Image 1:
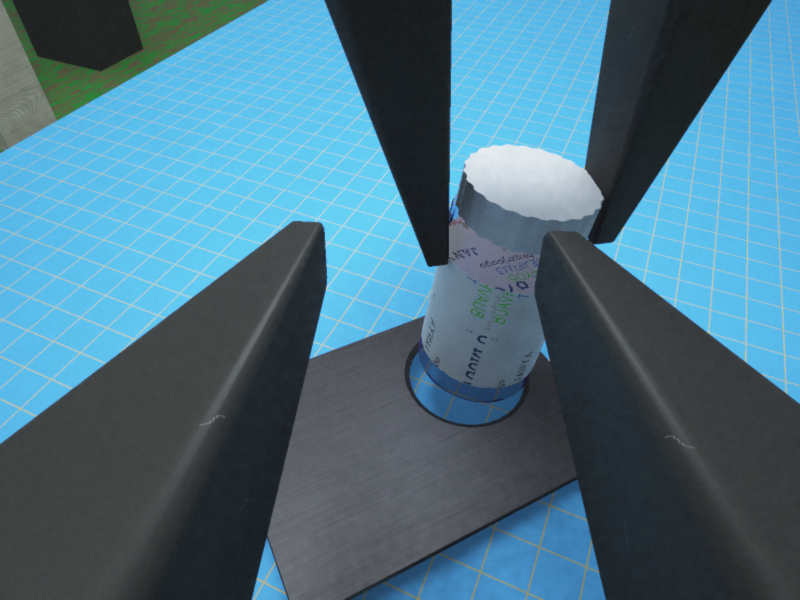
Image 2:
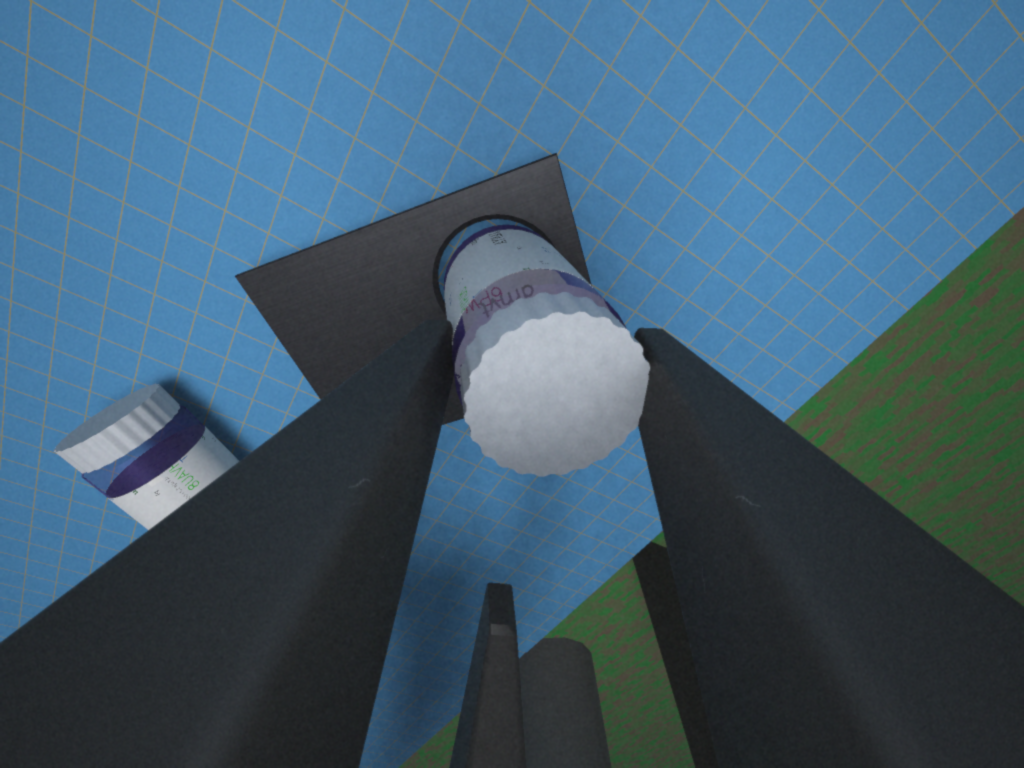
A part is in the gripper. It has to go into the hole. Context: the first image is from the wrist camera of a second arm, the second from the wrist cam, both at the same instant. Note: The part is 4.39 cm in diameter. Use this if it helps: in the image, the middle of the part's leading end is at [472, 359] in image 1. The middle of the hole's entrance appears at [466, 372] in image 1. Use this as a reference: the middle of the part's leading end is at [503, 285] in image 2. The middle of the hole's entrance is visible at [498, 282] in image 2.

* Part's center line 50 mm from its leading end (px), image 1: [505, 261]
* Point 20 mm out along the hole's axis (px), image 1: [471, 340]
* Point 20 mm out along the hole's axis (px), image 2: [498, 302]
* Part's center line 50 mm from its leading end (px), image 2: [531, 342]
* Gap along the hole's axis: 0.007 m
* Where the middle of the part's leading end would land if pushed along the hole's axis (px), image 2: [503, 279]
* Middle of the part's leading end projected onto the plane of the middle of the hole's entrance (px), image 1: [471, 370]

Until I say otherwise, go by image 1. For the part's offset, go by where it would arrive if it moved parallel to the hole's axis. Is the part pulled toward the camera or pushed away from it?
pushed

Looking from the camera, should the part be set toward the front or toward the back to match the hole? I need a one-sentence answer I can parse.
It should be set toward the front.

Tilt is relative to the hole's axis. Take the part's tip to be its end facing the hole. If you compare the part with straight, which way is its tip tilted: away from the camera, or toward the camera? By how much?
Toward the camera, 4 degrees

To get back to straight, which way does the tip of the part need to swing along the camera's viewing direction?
Away from the camera
